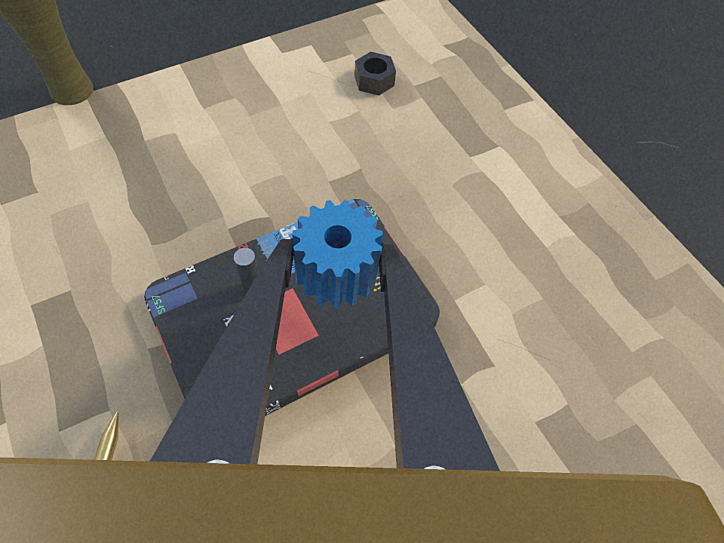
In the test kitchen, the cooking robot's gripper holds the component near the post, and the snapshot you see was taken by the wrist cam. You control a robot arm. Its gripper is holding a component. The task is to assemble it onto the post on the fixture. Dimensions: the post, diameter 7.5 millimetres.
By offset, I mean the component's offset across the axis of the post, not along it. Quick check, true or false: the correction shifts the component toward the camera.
False

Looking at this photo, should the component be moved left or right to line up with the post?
It should be moved left.
